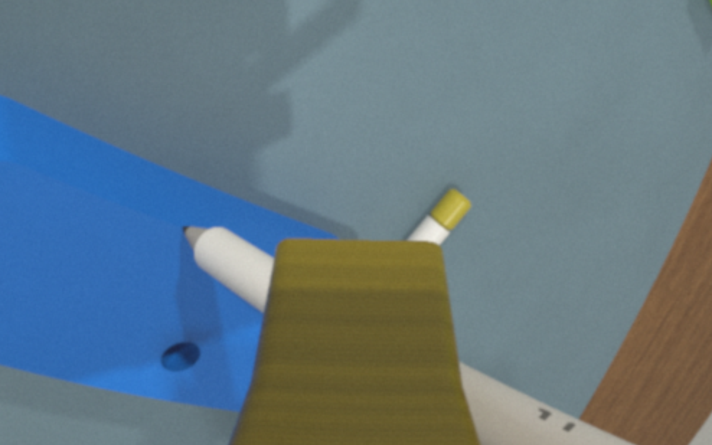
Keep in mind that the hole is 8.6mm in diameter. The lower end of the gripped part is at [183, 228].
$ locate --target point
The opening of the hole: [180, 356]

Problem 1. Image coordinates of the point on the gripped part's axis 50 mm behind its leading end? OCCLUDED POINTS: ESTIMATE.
[382, 355]
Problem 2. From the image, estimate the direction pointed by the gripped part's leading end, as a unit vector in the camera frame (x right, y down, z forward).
[-0.67, -0.12, 0.73]
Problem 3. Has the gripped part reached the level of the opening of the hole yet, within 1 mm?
yes
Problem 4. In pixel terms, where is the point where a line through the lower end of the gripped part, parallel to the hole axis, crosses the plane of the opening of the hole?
[183, 227]
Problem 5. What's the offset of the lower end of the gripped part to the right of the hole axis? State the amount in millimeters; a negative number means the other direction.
11
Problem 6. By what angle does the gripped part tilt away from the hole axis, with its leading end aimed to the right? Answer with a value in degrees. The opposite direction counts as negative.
-15
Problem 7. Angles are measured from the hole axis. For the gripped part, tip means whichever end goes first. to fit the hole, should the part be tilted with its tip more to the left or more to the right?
right
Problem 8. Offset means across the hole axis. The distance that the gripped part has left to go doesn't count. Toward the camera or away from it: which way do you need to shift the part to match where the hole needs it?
Away
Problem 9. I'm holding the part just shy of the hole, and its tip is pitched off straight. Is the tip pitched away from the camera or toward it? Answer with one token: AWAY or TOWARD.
AWAY
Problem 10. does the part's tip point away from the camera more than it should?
yes
